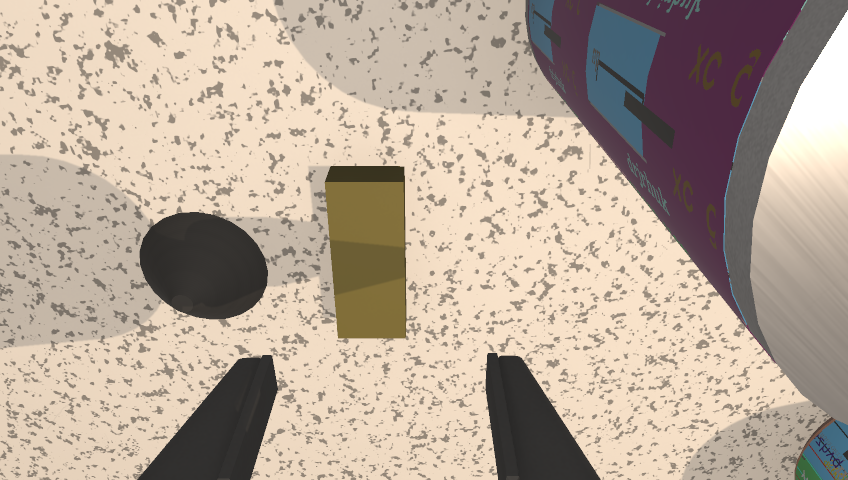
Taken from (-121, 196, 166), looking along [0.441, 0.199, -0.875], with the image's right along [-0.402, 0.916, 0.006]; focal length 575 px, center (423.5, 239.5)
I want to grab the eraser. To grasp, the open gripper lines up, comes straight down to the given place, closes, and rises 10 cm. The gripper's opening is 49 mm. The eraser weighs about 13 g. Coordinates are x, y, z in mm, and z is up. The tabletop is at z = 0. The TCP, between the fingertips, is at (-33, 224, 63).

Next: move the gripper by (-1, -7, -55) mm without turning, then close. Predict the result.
It's held firmly, and lifts cleanly.
